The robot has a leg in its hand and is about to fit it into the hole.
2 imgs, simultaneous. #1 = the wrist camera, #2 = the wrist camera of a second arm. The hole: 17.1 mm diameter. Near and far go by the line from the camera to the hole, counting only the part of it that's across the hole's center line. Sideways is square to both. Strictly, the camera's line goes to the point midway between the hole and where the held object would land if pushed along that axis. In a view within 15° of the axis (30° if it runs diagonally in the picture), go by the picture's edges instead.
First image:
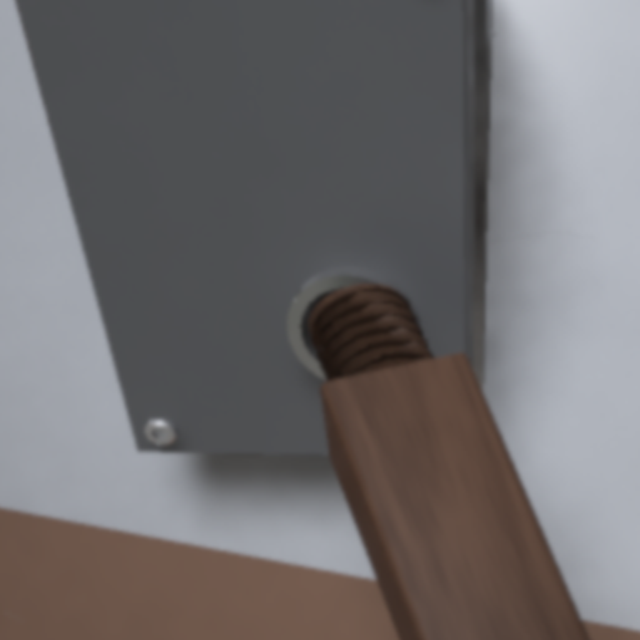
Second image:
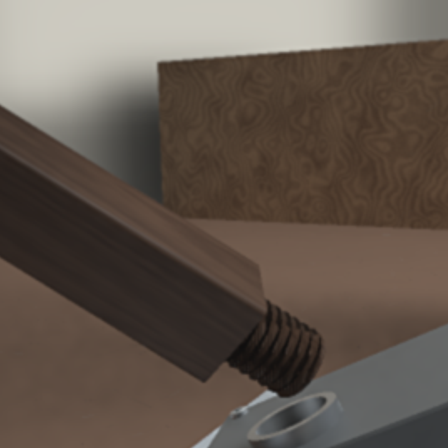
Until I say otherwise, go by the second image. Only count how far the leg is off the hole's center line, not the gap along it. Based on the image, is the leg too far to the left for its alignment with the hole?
No

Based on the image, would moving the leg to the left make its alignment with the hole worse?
No

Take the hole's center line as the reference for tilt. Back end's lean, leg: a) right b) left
b

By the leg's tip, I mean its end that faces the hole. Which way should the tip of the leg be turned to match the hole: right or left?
Left

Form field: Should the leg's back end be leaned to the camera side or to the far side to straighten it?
The back end should be leaned 18° to the far side.

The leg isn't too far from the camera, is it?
No, it isn't.

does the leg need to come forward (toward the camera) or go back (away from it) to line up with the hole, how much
back, 5.0 mm

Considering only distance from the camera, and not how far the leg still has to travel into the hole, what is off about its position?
It is too close to the camera
